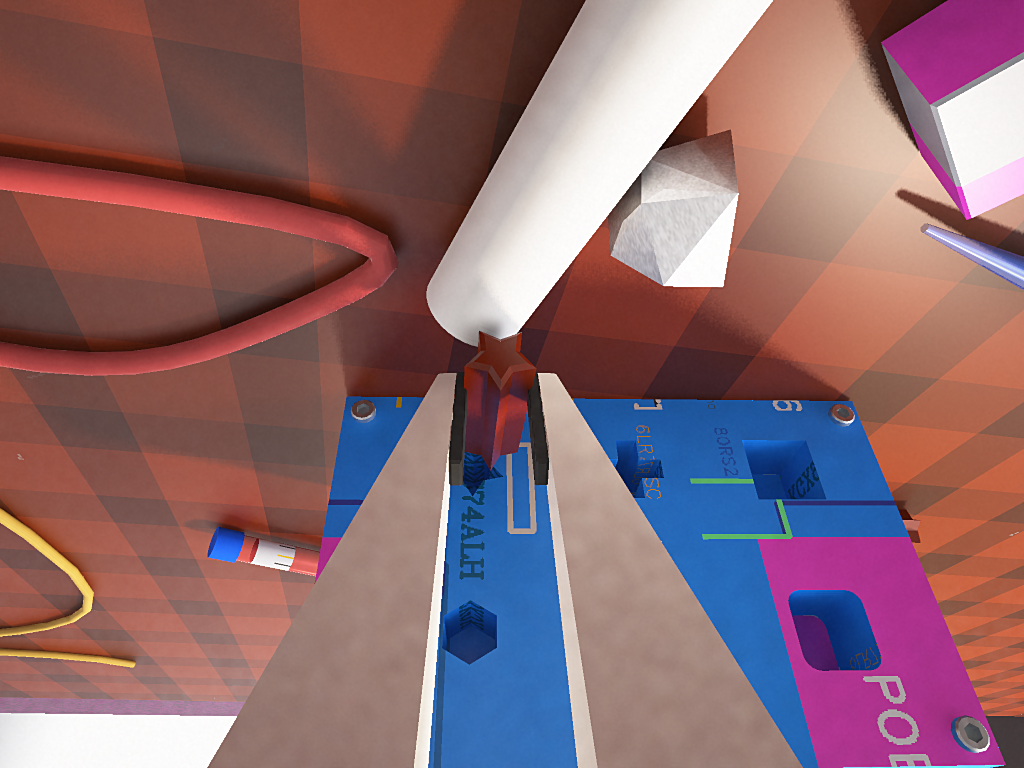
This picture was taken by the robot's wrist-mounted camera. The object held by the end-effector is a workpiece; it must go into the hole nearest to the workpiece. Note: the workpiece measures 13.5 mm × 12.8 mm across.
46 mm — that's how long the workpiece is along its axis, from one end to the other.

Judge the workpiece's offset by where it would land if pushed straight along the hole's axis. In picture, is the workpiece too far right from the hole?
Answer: Yes

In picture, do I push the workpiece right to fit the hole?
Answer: No

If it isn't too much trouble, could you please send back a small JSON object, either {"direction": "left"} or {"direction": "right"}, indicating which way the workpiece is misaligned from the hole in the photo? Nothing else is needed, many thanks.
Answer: {"direction": "right"}

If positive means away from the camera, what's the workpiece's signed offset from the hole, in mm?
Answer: +1.4 mm

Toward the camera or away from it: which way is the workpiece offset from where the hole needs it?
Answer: Away

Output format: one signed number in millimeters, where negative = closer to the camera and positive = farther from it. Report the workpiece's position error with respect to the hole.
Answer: 1.4

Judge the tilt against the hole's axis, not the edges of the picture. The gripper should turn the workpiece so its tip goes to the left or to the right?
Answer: So the tip goes to the right.

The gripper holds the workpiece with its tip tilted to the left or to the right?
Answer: The tip is tilted to the left.

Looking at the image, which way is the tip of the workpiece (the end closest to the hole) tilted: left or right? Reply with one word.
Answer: left

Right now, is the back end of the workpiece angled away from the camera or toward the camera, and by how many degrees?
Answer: Toward the camera, 10 degrees

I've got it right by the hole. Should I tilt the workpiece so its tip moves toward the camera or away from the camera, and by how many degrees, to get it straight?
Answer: Tip toward the camera, 10°
